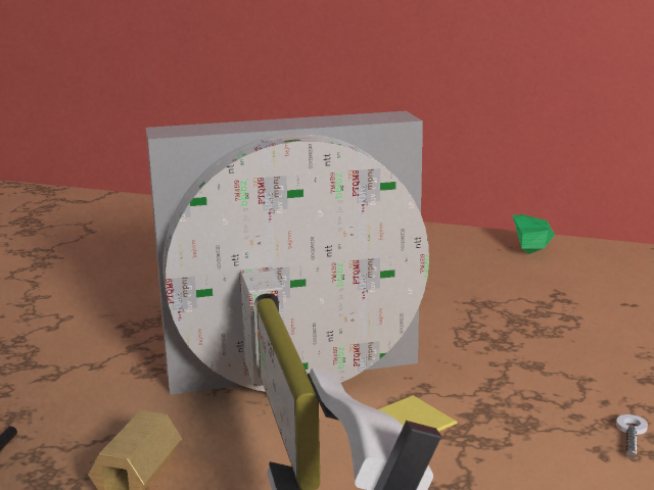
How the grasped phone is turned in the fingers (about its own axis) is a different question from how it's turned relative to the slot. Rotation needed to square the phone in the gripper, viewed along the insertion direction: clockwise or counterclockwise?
Clockwise

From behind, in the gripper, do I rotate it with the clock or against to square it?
with
